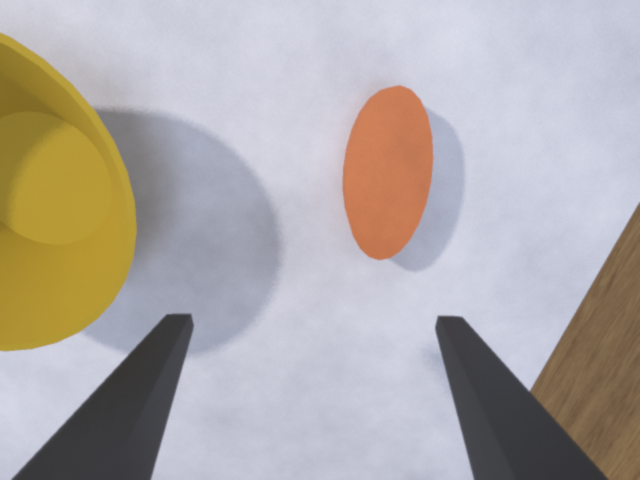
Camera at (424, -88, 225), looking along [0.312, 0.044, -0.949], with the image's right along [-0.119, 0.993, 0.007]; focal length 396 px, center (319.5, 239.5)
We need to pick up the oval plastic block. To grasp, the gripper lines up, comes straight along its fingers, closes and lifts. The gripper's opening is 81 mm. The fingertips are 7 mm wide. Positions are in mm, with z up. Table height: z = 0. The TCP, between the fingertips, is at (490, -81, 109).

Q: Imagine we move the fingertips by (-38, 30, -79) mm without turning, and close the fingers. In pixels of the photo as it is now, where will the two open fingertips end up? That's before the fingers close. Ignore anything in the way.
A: (303, 177) and (466, 179)

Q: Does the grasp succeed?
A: No
